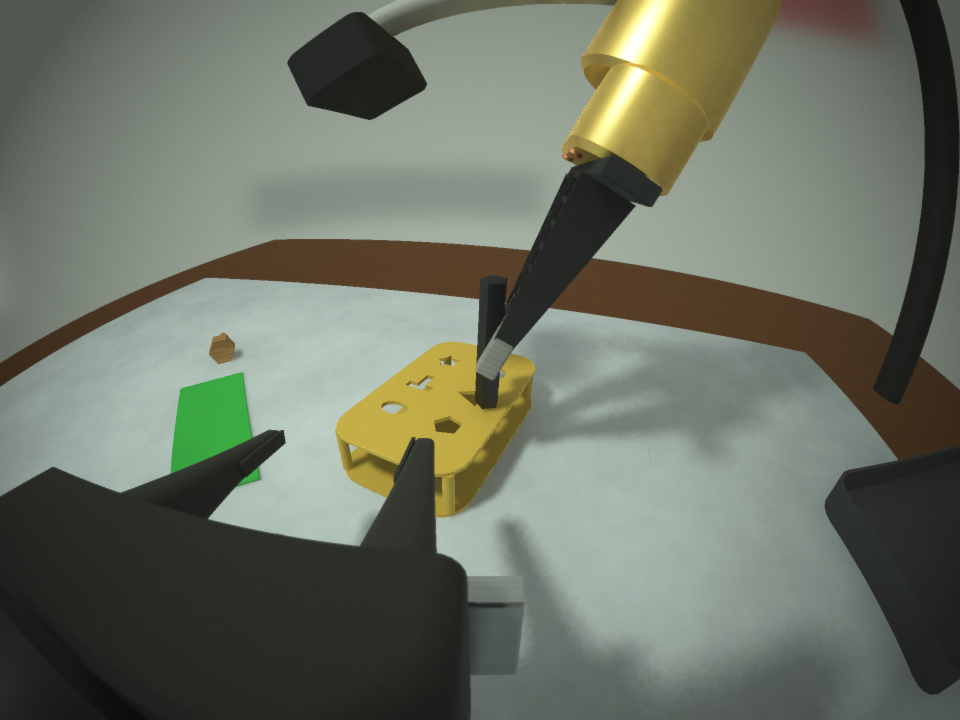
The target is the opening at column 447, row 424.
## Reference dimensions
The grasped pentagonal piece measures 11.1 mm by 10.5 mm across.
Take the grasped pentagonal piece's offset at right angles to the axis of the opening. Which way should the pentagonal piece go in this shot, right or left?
It should go left.
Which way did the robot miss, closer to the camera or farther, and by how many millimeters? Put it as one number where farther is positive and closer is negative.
+16 mm
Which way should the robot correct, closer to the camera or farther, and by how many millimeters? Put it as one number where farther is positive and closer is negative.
-16 mm
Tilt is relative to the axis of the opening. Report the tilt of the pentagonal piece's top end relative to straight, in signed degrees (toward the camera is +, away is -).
+3°
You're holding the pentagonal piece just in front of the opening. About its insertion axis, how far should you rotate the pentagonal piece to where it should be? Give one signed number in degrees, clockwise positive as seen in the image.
+16°
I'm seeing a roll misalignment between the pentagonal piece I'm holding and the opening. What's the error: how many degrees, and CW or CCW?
16° CCW
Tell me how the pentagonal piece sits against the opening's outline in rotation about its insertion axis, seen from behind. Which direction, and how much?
Counterclockwise, 16 degrees
